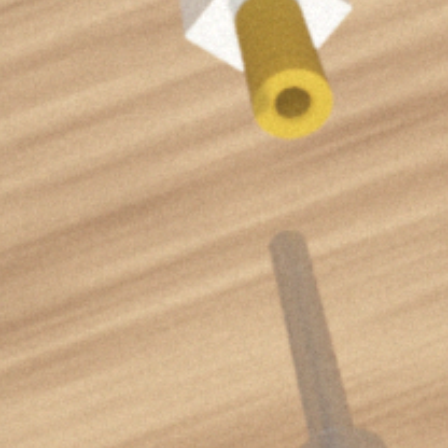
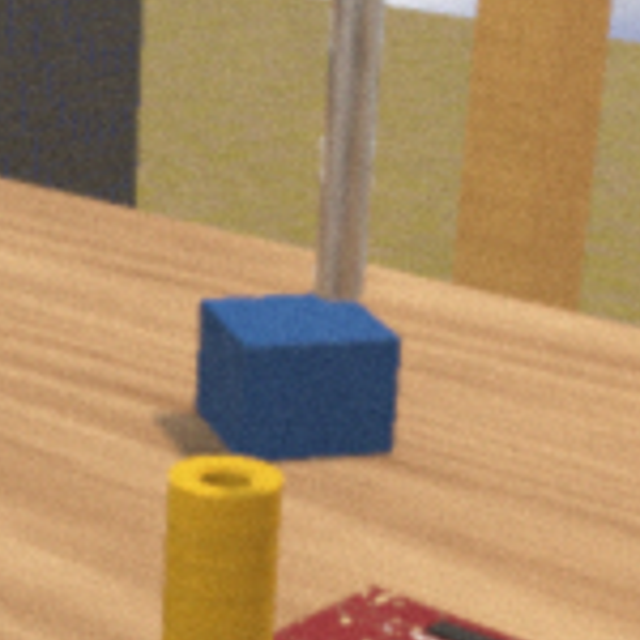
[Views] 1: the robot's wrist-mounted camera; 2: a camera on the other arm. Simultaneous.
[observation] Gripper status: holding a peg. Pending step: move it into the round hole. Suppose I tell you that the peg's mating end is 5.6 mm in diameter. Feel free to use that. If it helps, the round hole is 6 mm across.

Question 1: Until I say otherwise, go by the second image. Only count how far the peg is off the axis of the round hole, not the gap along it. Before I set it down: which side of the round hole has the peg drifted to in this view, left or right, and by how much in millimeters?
Right, 11 millimeters

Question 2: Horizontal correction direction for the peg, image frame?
left

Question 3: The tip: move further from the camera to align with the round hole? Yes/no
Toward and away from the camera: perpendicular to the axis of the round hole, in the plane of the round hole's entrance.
no

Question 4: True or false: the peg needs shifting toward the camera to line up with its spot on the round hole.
True

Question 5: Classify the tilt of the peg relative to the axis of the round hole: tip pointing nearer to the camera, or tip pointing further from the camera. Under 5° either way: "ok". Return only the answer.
ok

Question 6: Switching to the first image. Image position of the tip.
[287, 244]

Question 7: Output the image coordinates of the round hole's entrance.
[293, 104]

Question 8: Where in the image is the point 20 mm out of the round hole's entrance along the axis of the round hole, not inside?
[314, 176]

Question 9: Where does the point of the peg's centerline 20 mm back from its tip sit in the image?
[309, 339]

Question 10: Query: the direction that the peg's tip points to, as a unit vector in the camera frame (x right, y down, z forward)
[-0.21, -0.46, 0.86]

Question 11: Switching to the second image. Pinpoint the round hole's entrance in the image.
[225, 476]

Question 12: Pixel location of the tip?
[338, 294]

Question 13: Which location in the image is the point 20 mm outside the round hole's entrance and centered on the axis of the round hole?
[234, 306]

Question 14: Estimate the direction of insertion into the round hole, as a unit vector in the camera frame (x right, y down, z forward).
[0.00, 0.92, 0.38]

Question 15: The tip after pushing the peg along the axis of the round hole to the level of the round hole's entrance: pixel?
[325, 471]

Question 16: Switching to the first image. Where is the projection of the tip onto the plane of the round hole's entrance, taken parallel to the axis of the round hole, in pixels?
[268, 163]

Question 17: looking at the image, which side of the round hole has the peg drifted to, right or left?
left

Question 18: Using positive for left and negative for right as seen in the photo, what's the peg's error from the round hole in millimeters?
+6 mm
